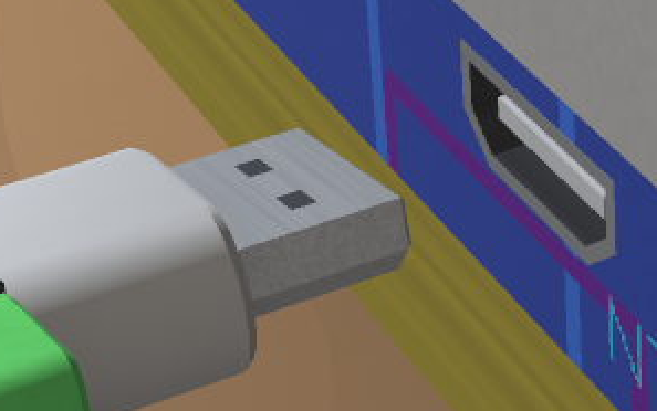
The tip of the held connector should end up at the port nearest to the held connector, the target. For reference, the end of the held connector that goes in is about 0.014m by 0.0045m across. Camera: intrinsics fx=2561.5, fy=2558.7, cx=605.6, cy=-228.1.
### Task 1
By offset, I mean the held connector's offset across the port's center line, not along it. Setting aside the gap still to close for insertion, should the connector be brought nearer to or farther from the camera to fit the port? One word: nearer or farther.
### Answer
nearer

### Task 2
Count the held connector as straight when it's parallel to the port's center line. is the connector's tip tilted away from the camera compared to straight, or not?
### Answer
no

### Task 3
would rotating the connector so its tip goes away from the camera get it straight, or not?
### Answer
yes

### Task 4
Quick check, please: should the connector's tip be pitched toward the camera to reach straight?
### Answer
No

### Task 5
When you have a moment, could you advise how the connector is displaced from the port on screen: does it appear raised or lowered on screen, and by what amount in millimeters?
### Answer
Raised, 1.2 mm
